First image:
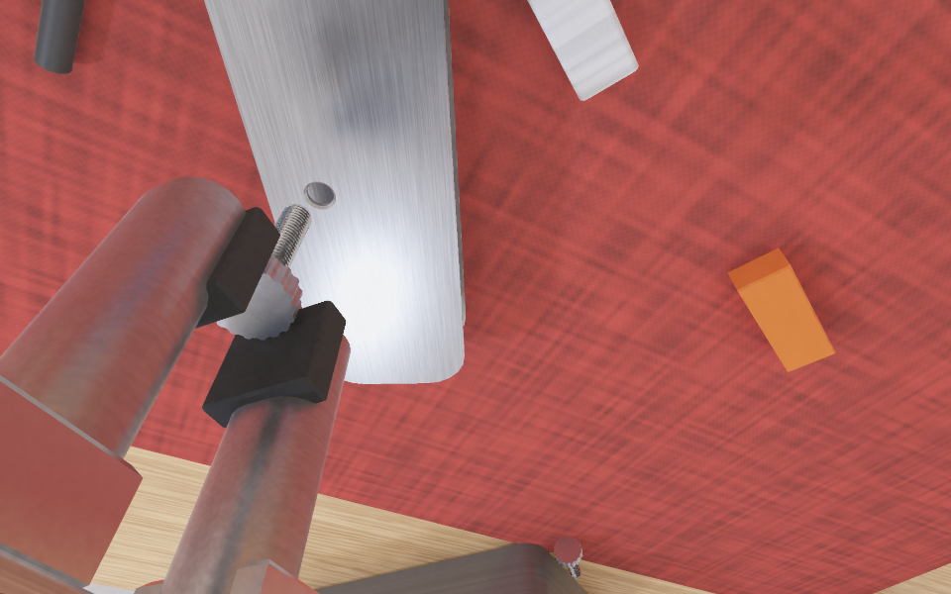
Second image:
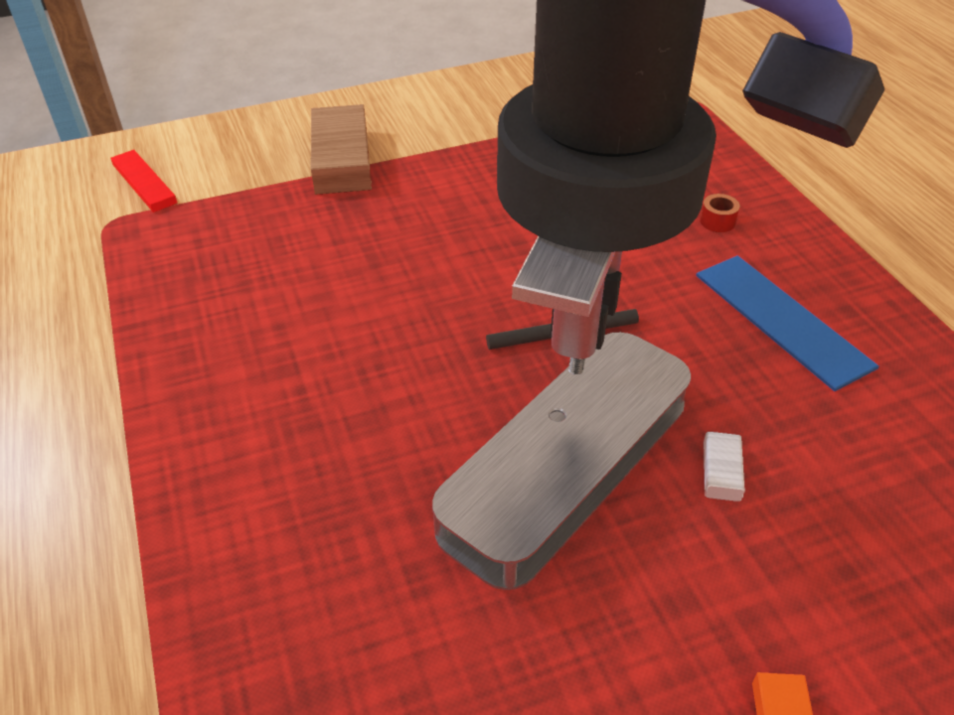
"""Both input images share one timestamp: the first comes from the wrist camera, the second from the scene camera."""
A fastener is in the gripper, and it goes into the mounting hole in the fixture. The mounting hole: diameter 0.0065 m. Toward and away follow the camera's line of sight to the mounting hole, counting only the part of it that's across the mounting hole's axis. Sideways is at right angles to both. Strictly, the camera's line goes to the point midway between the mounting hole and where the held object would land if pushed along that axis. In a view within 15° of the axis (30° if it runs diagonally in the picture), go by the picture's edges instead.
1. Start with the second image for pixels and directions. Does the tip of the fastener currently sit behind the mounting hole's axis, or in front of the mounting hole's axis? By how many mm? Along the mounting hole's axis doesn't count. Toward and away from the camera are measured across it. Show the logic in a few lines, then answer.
The second image: tip at (575, 370), mounting hole at (557, 414)
The first image: tip at (297, 216), mounting hole at (319, 195)
Let g be the gap along the axis, d the offset away from the second image's camera, and s the offset to the right in the second image
s ≈ 5.7 mm
In the second image it looks 18.2 mm out along the axis: 0.66 g + 0.75 d - 0.01 s = 18.2
In the first image it looks 5.7 mm out along the axis: 0.56 g - 0.37 d - 0.74 s = 5.7
Solving: g = 21.4 mm, d = 5.5 mm
Final answer: behind, 5.5 mm

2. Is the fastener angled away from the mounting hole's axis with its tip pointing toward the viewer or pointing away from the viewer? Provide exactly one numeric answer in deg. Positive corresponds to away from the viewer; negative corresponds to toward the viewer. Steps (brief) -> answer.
Tip at (575, 370)
10 mm back along its center line: (579, 351)
If it were straight, that would be at (577, 352)
The difference has a component of 1.2 px away from the viewer
At about 1.8 px/mm, that's 1.2 / 1.8 = 0.7 mm
Its tail end leans asin(0.7 / 10) = 4° that way, so its tip points toward the viewer
Final answer: -4

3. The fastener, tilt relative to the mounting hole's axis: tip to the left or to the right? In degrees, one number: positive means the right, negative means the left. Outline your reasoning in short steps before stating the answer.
Tip at (575, 370)
10 mm back along its center line: (579, 351)
If it were straight, that would be at (577, 352)
The difference has a component of 1.6 px to the right
At about 2.58 px/mm, that's 1.6 / 2.58 = 0.6 mm
Its tail end leans asin(0.6 / 10) = 3° that way, so its tip points to the left
Final answer: -3
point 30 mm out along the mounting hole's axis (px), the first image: (286, 274)
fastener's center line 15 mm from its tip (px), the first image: (276, 255)
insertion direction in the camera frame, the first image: [0.01, -0.66, 0.75]
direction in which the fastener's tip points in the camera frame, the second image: [-0.06, 0.75, 0.66]
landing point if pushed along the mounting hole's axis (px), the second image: (572, 406)
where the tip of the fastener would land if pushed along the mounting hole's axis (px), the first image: (320, 166)
